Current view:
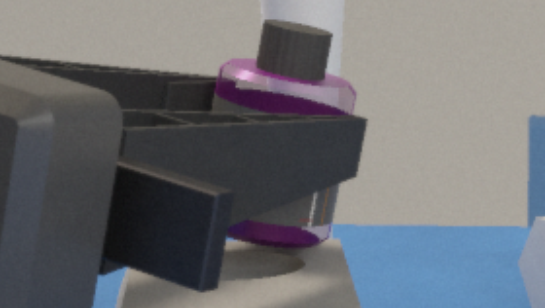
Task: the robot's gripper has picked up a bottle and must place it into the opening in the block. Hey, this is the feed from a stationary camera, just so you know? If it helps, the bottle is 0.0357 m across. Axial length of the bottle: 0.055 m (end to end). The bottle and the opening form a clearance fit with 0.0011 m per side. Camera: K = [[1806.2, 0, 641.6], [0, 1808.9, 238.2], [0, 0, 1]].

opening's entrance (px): (230, 265)
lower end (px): (261, 231)
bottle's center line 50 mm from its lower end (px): (295, 45)
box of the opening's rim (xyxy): [153, 250, 304, 280]
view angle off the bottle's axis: 77 degrees
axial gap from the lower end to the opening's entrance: 6.1 mm
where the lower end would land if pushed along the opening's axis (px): (261, 253)
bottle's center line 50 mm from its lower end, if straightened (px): (258, 40)

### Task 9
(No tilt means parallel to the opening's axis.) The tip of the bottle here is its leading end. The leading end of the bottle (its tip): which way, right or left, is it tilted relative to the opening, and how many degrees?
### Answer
Left, 11°

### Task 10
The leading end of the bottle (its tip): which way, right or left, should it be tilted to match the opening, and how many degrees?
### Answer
Right, 11°

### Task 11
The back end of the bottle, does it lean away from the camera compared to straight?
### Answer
No

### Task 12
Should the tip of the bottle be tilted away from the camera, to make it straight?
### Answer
No

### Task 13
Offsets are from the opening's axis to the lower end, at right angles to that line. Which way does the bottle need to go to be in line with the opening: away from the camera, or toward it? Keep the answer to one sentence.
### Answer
It needs to go toward the camera.
